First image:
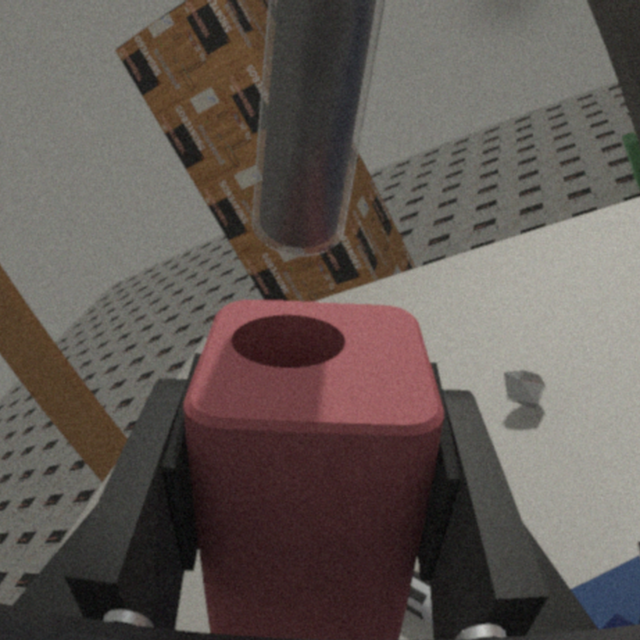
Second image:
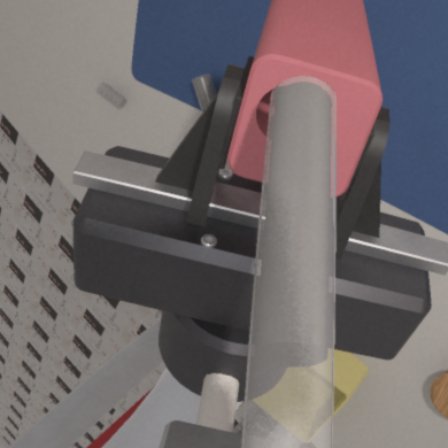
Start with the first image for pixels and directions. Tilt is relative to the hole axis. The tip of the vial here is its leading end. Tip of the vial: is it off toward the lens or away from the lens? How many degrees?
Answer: Away from the lens, 20°
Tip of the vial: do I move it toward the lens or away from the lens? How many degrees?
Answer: Toward the lens, 20°
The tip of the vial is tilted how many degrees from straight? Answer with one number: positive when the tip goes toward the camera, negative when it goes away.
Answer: -20°
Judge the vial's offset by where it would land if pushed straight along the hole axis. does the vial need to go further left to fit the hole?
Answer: yes
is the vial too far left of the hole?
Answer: no
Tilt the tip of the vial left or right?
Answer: Right
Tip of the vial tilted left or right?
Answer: Left
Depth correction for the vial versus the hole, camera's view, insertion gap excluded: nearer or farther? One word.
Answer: nearer
